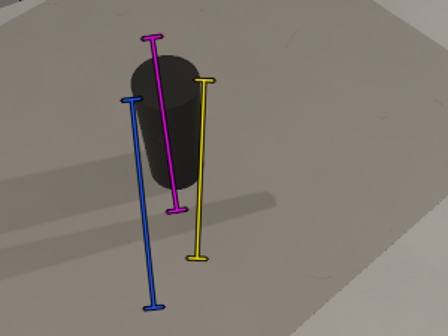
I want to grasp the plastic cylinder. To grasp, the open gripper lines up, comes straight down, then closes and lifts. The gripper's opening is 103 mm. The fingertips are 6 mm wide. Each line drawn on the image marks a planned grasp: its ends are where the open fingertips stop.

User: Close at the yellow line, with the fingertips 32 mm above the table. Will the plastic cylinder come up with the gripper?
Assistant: No
